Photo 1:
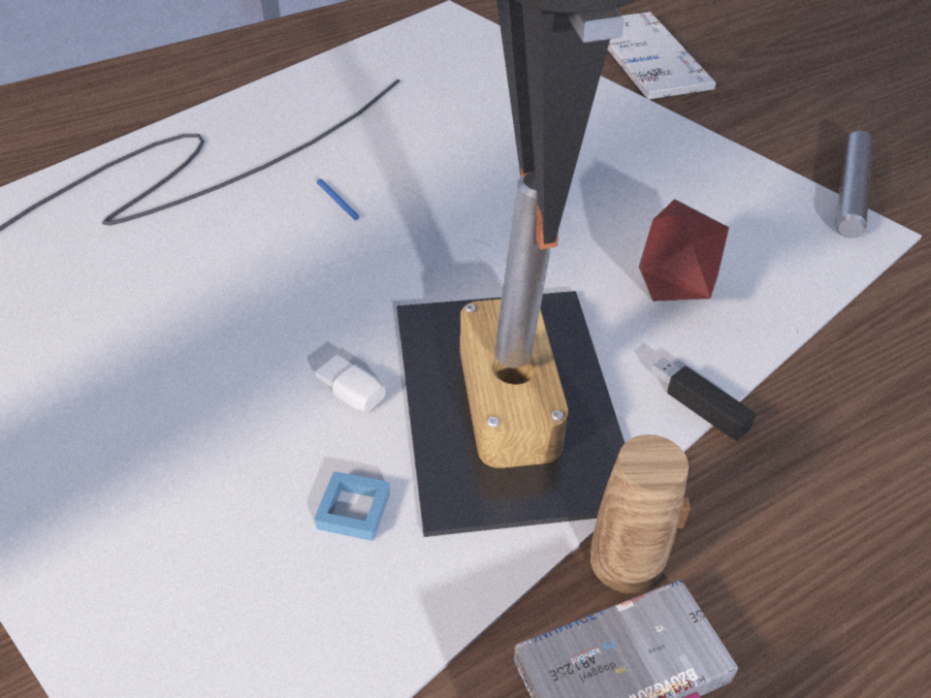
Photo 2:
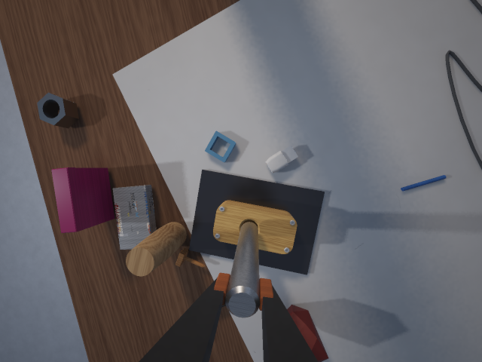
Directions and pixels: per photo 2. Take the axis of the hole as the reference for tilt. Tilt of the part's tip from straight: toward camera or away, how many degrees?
Toward, 4°

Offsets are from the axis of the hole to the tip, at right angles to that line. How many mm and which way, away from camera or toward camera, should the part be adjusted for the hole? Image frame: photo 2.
1.6 mm away from the camera.

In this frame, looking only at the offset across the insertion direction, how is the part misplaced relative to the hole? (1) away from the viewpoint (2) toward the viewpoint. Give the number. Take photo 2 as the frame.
2
